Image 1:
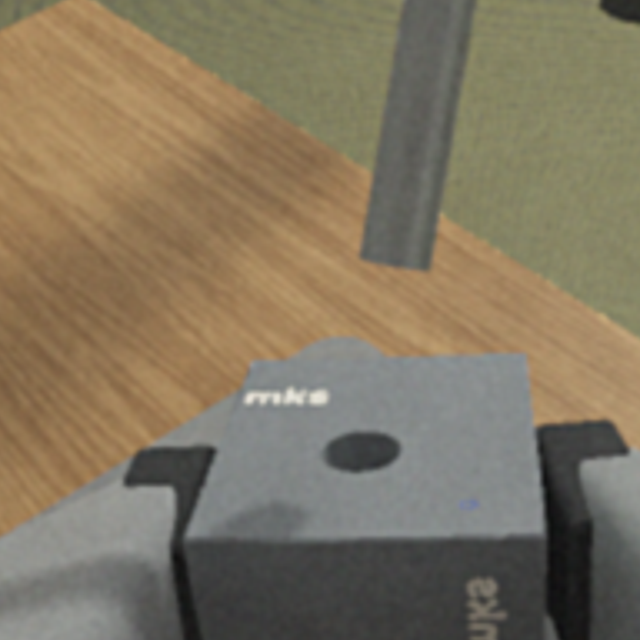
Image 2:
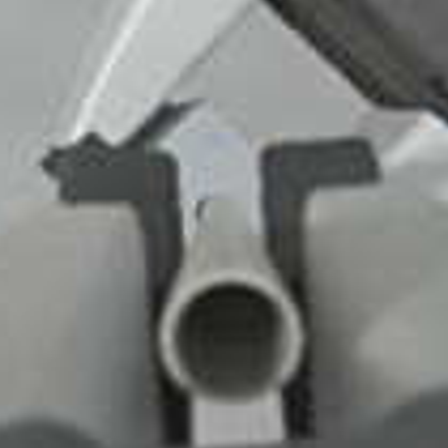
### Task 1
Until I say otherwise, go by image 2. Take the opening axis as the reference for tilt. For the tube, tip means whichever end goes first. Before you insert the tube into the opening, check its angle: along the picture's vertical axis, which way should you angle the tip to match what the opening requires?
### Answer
Down
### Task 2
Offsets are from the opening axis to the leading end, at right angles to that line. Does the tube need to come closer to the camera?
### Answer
No.
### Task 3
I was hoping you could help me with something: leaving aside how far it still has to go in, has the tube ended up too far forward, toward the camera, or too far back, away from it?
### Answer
forward
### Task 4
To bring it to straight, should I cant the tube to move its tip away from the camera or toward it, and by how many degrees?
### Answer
Tip toward the camera, 21°
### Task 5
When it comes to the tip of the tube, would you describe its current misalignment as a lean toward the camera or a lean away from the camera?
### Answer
Away
